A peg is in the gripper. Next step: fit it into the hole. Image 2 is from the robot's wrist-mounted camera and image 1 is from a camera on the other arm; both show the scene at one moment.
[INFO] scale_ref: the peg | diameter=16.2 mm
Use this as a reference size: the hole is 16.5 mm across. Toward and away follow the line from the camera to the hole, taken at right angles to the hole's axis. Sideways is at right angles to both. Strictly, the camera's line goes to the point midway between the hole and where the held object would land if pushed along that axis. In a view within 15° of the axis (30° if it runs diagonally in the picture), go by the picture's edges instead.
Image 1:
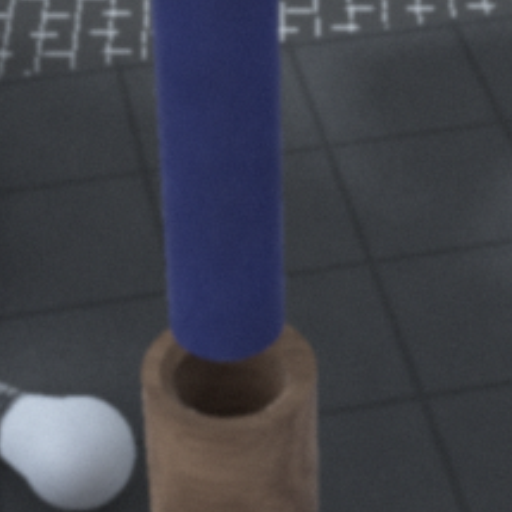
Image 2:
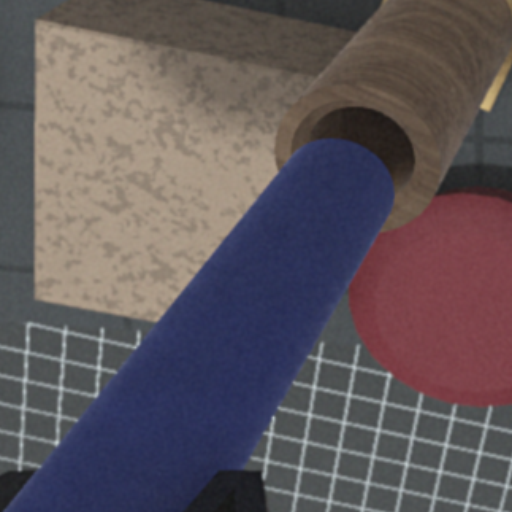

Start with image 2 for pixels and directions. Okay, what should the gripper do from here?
It's lined up and straight, so slide it straight in.
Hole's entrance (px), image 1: [229, 368]
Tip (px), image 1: [227, 331]
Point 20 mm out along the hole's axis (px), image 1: [224, 261]
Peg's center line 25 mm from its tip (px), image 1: [222, 192]
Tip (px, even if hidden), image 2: [342, 182]
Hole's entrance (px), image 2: [357, 160]
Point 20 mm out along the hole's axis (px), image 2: [312, 225]
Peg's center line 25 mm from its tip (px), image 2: [280, 273]
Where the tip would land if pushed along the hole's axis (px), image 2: [357, 161]
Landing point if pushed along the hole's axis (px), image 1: [229, 369]
